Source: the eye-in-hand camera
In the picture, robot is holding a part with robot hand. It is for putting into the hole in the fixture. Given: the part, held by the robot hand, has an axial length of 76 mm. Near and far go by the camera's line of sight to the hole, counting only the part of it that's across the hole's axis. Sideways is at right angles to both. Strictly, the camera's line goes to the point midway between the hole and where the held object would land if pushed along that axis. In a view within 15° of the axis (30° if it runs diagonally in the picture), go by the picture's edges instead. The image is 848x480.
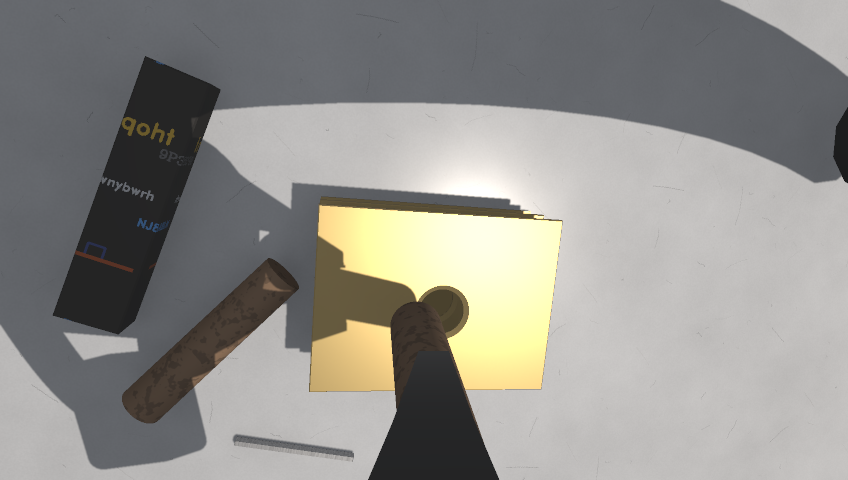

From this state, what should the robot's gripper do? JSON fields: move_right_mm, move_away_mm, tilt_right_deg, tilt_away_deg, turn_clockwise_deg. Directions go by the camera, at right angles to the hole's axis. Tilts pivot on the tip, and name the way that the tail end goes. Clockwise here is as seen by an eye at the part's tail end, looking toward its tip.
{"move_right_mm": 10.4, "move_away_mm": 7.5, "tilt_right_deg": 5, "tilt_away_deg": 1, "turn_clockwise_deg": 0}
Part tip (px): x=415, y=325
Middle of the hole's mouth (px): x=442, y=312
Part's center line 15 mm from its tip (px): x=419, y=343
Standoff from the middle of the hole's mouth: 16.2 mm
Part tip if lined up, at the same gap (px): x=452, y=327
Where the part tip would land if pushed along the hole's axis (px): x=408, y=310
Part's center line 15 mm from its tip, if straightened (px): x=423, y=342
